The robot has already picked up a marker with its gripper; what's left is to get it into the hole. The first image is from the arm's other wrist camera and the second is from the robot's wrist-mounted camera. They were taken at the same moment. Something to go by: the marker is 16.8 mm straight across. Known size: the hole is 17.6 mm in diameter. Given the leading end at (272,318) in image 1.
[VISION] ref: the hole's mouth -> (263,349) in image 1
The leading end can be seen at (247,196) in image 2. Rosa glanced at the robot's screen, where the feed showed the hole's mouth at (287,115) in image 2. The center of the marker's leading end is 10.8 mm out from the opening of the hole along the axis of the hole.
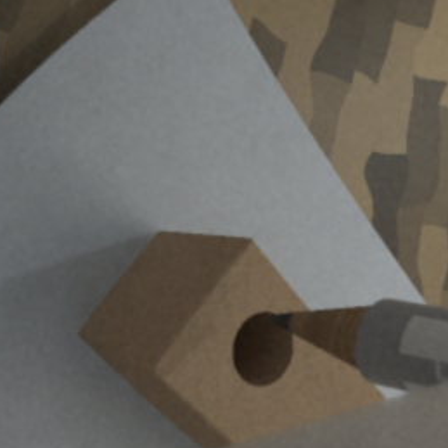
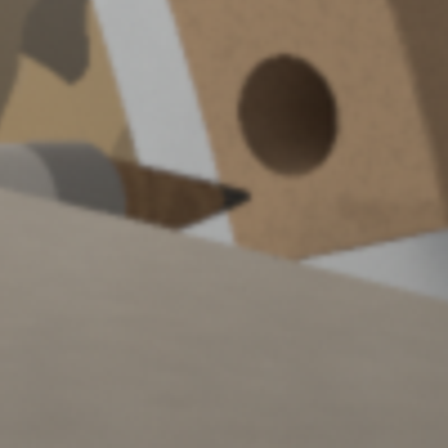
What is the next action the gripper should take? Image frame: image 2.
Tilt the marker's back end 8° down in the image and 6° closer to the camera, pivoting on its leading end. Shift the marker 9 mm up in the image and 4 mm closer to the camera. Then slide it straight in.
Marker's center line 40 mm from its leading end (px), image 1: (412,347)
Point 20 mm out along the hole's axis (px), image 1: (310,363)
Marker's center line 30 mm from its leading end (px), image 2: (95,208)
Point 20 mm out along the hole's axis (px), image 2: (214,135)
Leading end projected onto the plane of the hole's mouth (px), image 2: (284,183)
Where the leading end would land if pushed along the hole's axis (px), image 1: (249,312)

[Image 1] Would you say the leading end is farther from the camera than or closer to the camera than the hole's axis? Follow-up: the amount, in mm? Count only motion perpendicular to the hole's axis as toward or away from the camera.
Closer, 7 mm

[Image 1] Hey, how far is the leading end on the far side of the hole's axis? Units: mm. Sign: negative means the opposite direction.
-7
